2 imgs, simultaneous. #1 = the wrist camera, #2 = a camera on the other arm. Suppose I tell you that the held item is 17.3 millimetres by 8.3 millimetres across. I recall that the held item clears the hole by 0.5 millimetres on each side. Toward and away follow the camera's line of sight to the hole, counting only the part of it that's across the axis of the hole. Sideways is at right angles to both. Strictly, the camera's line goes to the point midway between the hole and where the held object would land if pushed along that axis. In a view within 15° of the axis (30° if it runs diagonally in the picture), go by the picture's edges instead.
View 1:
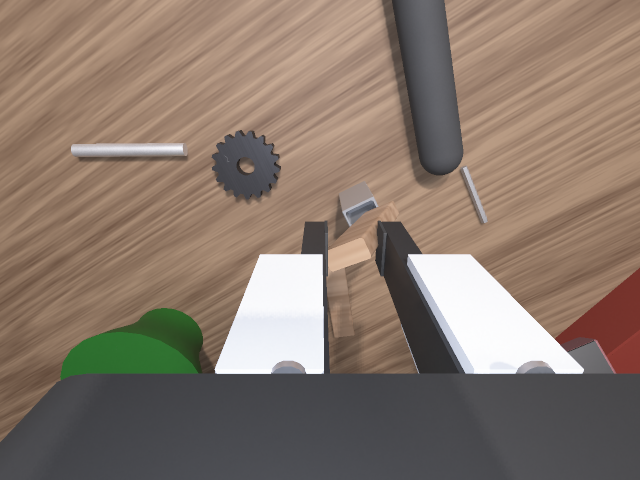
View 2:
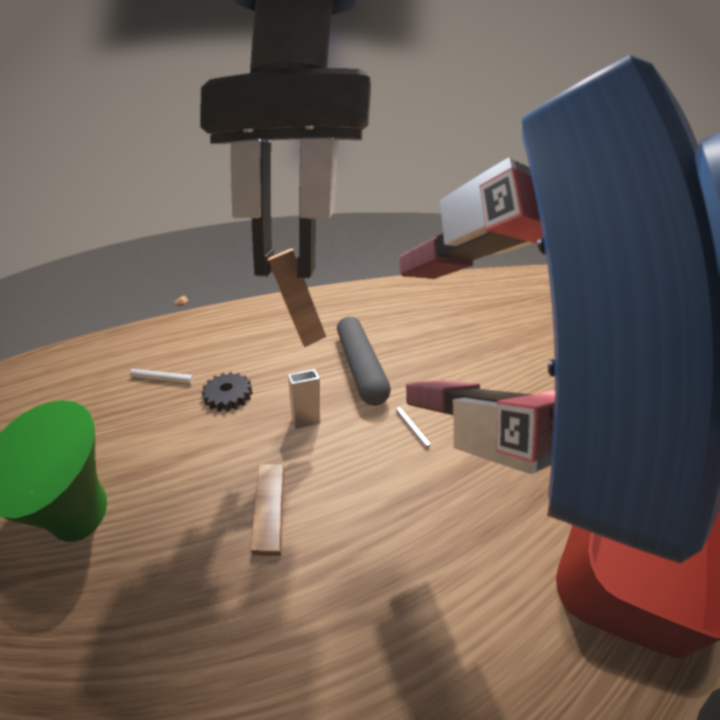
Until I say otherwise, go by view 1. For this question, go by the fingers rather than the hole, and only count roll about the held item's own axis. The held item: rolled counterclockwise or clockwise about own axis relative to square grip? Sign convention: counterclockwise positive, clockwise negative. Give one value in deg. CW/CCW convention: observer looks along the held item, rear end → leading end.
+27.6

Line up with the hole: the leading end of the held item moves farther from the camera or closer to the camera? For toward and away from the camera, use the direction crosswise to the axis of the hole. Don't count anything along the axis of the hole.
Farther

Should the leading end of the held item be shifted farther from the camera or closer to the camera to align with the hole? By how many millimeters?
3.5 mm farther

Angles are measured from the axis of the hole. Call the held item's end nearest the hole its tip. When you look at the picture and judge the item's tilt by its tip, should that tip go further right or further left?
The tip should go further left.

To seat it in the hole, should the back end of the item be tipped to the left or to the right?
right

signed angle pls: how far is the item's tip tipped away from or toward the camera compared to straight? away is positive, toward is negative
+12.0°
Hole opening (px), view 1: (361, 212)
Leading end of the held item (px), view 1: (381, 213)
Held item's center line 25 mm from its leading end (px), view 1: (370, 226)
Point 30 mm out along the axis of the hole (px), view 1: (368, 229)
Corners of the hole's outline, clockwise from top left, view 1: (344, 212), (372, 199), (378, 212), (351, 225)
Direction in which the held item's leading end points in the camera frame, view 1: [0.35, -0.30, 0.89]
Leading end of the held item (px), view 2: (314, 340)
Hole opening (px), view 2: (303, 376)
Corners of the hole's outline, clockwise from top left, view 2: (289, 375), (313, 370), (317, 377), (293, 382)
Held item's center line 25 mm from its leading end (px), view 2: (301, 308)
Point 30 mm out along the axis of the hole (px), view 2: (302, 340)
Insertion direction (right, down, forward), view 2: [-0.06, 0.83, 0.55]
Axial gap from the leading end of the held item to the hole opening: 26.3 mm
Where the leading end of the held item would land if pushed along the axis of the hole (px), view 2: (314, 371)
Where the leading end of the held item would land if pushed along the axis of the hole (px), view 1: (374, 200)
